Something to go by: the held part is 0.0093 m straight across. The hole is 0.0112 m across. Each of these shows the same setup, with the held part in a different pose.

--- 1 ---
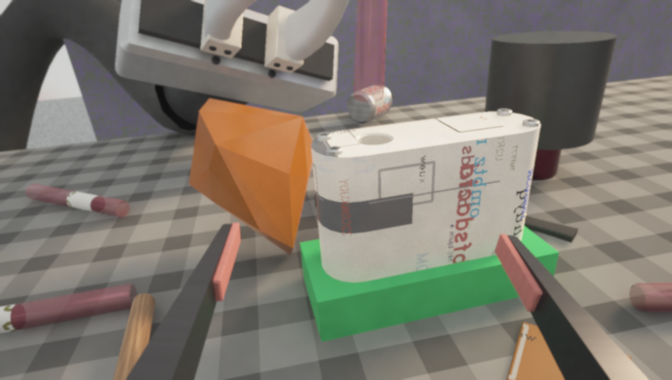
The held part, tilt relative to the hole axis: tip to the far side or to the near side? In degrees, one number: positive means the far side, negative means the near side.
-31
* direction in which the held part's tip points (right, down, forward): [-0.05, 1.00, -0.08]

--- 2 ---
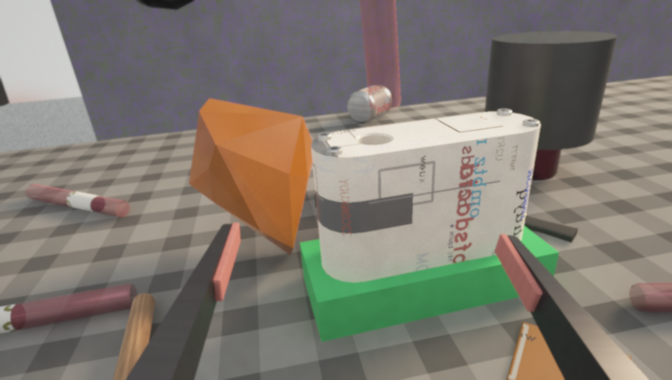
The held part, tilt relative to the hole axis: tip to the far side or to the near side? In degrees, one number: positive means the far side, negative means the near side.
+3
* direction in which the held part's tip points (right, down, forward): [0.13, 0.87, 0.47]

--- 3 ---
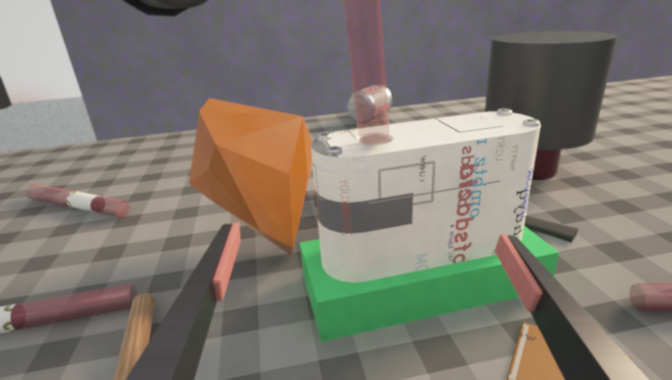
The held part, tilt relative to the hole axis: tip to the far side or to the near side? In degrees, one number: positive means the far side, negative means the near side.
+1
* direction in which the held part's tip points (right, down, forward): [0.13, 0.89, 0.44]

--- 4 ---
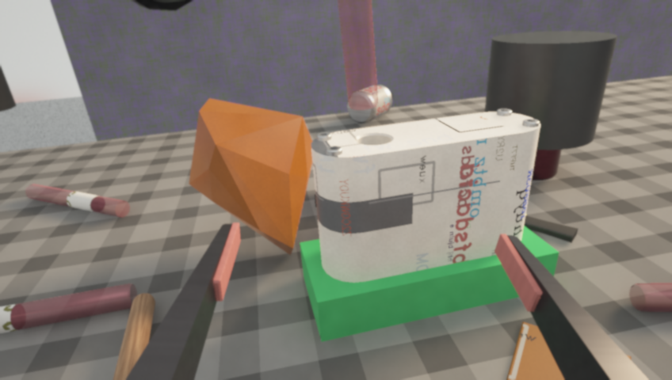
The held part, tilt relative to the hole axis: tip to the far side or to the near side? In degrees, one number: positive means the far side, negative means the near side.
+2
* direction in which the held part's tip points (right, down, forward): [0.12, 0.88, 0.47]

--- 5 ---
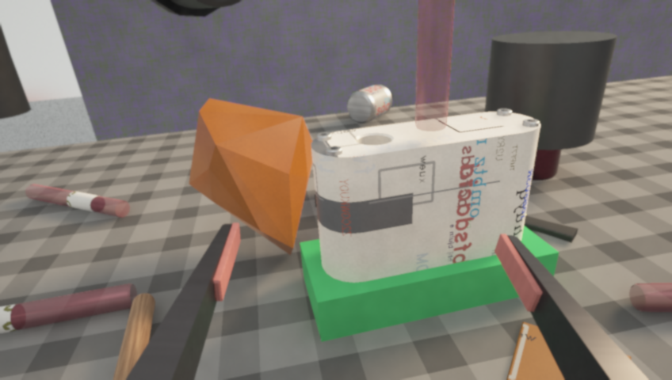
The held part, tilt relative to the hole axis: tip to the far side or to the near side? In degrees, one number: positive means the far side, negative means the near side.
0
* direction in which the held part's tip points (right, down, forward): [0.06, 0.90, 0.43]

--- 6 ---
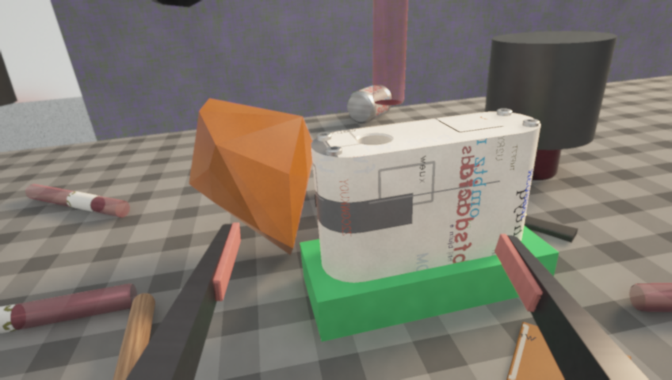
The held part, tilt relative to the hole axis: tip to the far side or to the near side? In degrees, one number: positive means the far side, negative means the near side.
-1
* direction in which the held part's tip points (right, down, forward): [0.03, 0.91, 0.42]

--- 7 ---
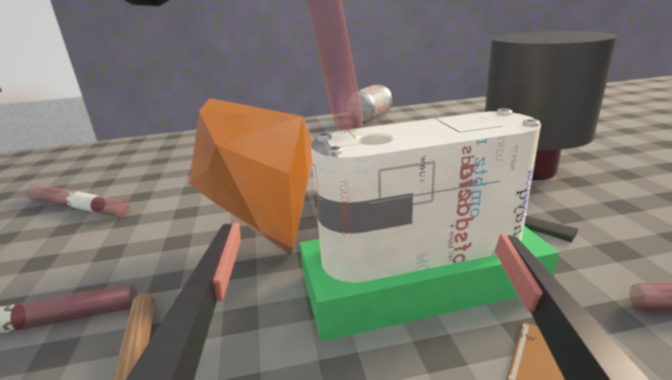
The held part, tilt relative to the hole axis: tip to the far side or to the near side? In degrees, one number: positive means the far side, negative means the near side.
+7
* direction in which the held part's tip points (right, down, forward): [0.21, 0.83, 0.52]

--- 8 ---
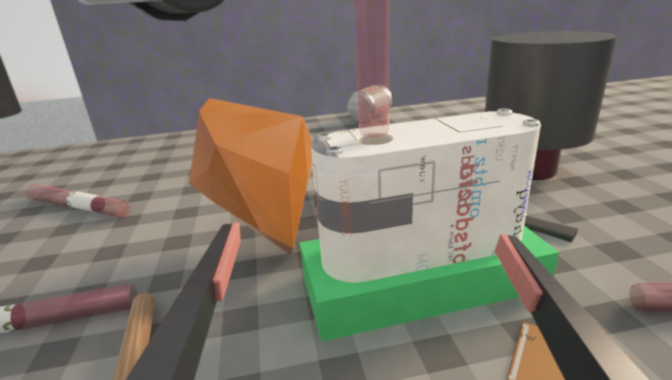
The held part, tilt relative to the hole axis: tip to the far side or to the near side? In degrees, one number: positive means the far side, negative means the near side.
0
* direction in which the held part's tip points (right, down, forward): [0.06, 0.90, 0.43]
